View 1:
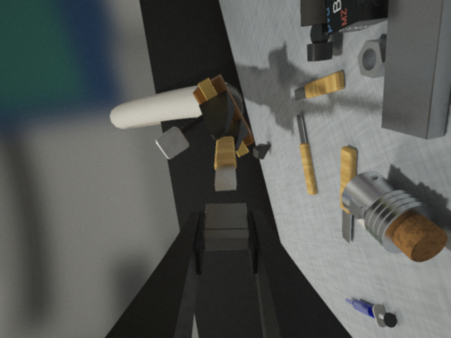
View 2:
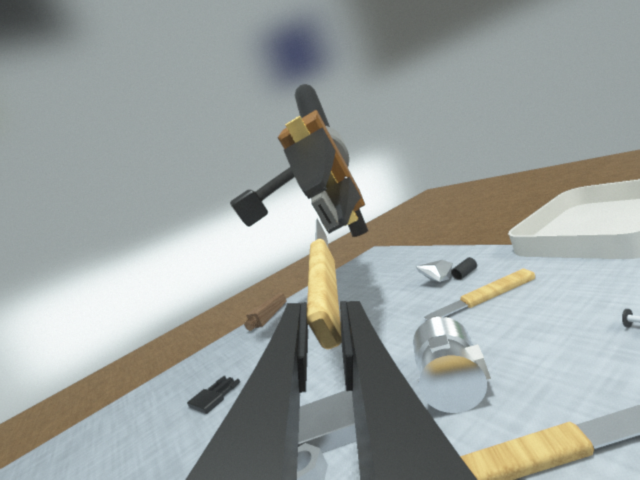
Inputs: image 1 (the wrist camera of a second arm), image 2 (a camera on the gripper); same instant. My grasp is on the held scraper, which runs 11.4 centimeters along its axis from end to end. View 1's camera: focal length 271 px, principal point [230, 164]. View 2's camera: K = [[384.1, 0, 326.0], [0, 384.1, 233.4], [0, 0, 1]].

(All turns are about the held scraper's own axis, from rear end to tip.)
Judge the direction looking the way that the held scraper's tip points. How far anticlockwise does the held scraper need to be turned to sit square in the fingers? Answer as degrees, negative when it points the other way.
-25
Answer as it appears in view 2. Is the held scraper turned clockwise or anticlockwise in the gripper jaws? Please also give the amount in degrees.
25 deg anticlockwise
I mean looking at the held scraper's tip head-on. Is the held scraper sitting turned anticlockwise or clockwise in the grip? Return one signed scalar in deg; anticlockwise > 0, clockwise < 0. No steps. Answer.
-25
